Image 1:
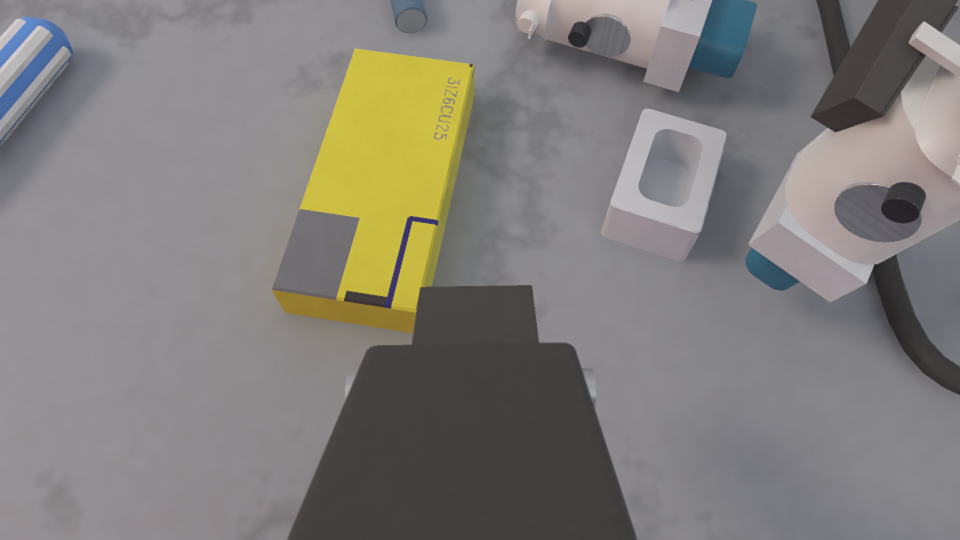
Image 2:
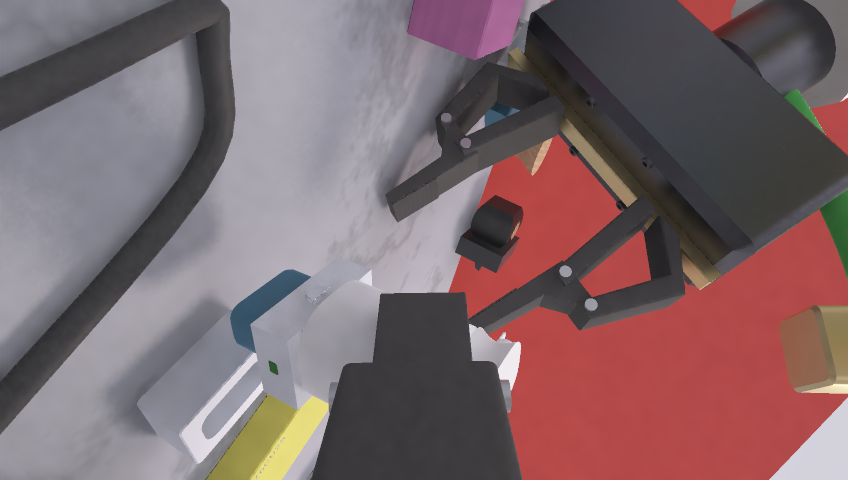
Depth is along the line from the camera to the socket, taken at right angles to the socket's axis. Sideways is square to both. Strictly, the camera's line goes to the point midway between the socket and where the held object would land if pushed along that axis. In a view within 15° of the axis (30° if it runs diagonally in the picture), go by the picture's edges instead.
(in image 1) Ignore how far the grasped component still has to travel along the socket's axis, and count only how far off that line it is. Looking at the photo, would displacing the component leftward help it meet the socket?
Yes

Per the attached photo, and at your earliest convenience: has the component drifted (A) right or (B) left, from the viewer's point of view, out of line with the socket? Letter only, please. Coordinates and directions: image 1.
A

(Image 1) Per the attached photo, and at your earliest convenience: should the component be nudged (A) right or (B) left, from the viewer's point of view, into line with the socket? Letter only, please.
B

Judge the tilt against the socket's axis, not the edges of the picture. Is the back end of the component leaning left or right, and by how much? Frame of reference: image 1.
Right, 12°

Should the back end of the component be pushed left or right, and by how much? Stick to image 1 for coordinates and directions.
Left, 12°

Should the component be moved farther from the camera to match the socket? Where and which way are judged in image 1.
Yes

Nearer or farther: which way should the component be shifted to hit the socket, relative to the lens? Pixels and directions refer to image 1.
Farther

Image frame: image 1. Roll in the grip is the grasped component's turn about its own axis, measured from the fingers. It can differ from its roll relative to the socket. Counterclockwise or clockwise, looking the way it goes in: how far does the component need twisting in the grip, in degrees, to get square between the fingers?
counterclockwise, 3 degrees

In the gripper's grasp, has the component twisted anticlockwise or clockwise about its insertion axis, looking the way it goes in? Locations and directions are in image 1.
Clockwise

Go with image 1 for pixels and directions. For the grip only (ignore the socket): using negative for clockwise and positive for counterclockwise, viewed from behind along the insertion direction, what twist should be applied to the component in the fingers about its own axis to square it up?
3°

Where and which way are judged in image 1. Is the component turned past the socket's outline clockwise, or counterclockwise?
clockwise

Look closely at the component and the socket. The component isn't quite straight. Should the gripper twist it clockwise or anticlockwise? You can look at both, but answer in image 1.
anticlockwise
